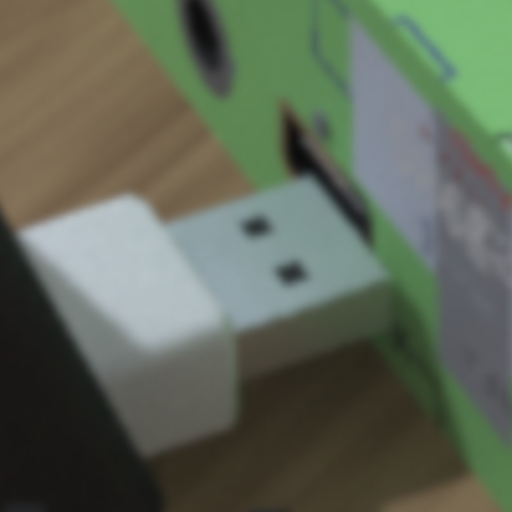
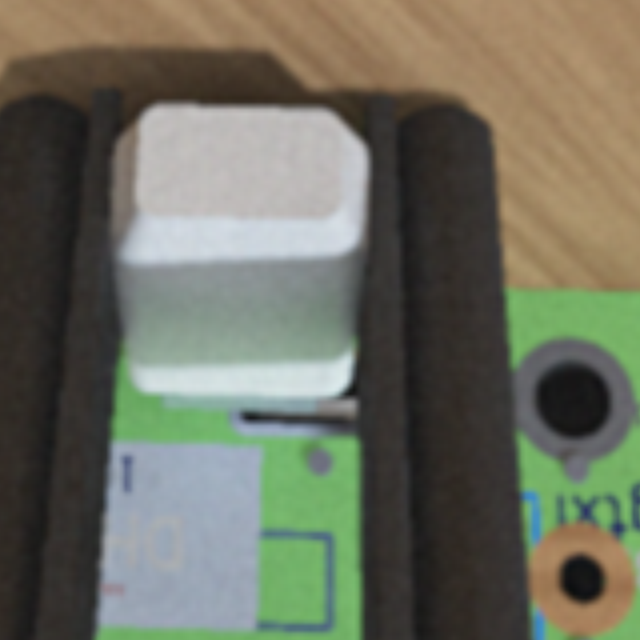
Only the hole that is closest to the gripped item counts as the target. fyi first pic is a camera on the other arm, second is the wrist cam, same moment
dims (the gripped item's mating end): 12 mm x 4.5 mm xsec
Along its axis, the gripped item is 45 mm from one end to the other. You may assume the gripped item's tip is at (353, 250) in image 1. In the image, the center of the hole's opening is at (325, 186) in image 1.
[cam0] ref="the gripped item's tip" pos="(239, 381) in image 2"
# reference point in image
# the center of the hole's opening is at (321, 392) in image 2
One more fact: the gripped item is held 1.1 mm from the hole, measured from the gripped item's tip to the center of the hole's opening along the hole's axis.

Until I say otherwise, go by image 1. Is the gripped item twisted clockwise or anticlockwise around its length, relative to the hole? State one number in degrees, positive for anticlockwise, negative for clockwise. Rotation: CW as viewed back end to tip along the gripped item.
+0.2
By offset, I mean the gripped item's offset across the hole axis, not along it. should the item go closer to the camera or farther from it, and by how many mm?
farther from the camera, 4 mm
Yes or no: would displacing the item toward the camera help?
No
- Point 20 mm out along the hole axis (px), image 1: (52, 277)
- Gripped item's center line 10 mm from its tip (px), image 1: (215, 297)
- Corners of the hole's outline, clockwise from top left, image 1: (283, 105), (367, 210), (368, 269), (286, 164)
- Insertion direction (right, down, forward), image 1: [0.91, -0.27, 0.32]
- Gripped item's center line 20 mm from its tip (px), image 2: (239, 297)
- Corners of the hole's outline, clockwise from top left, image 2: (241, 357), (401, 362), (402, 428), (239, 424)
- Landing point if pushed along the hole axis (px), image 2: (239, 385)
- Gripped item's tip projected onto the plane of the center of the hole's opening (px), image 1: (368, 244)
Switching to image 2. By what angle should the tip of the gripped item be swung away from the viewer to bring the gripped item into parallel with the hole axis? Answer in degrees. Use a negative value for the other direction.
0.0
